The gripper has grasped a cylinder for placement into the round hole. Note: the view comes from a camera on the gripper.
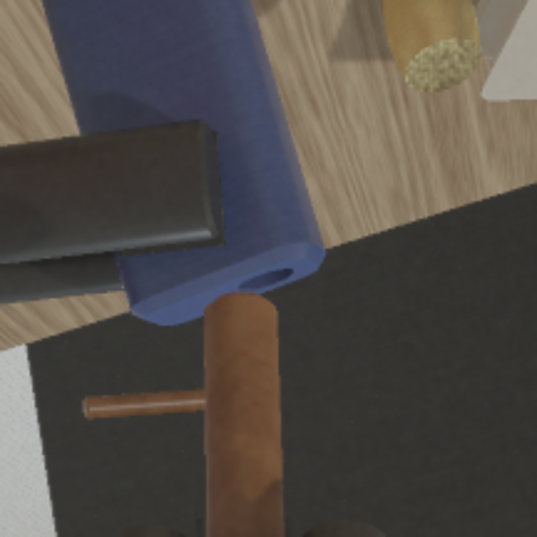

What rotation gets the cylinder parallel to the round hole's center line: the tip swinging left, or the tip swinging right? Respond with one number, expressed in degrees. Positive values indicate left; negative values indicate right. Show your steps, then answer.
Tip at (240, 305)
30 mm back along its center line: (245, 513)
If it were straight, that would be at (301, 517)
The difference has a component of 51.2 px left
At about 7.59 px/mm, that's 51.2 / 7.59 = 6.7 mm
Its tail end leans asin(6.7 / 30) = 13° that way, so its tip points right
Final answer: 13
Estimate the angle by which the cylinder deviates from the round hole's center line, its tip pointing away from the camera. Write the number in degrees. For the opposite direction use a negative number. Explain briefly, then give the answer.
If it were straight, the cylinder would be seen about 77° from end-on
It's seen about 61° from end-on
Its tail end leans 77 - 61 = 16° closer to the camera, so its tip points farther from the camera
Final answer: 16
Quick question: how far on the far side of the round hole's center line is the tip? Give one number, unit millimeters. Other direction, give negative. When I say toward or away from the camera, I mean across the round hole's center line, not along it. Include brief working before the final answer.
Tip at (240, 305), round hole at (266, 280)
Gap along the axis ≈ 14.7 mm
Pushed straight in, it lands at (210, 203)
Its miss has a component of 89.0 px closer to the camera
Scale that way ≈ 1.78 px/mm
Offset = 89.0 / 1.78 = 50.0 mm
Final answer: -50.0
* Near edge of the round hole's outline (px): (264, 273)
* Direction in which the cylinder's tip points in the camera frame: [-0.02, -0.95, 0.31]
